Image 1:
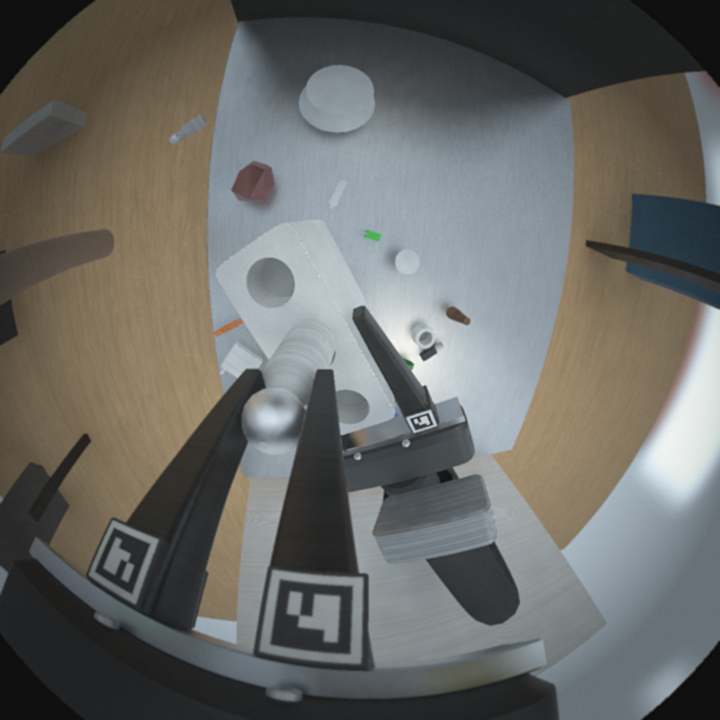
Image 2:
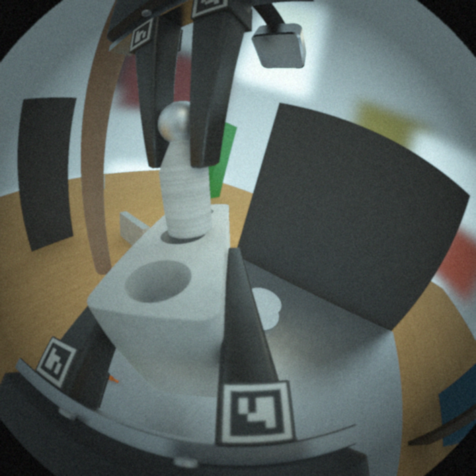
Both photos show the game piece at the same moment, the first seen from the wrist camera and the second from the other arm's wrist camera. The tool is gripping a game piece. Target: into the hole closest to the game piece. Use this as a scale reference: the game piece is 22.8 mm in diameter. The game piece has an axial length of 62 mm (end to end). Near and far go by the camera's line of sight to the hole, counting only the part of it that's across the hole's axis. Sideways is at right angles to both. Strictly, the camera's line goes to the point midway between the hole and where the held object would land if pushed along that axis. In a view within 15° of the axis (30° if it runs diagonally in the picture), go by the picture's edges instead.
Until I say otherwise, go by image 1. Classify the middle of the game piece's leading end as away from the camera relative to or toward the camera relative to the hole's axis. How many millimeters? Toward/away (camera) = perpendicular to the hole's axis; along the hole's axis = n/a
toward, 4.6 mm

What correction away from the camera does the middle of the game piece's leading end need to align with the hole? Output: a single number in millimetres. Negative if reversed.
4.6

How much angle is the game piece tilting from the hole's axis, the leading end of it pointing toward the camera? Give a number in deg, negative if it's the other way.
2

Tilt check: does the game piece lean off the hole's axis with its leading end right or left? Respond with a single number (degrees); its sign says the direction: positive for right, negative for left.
-1
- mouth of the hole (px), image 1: (310, 350)
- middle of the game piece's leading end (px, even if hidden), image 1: (311, 342)
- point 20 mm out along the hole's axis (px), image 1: (299, 373)
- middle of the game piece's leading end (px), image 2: (190, 229)
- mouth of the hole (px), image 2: (183, 233)
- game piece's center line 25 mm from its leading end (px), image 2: (184, 179)
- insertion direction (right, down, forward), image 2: [0.00, 0.90, 0.43]
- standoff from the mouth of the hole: 0.7 mm
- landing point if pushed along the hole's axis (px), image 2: (190, 230)
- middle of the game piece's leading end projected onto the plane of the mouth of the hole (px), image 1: (311, 341)
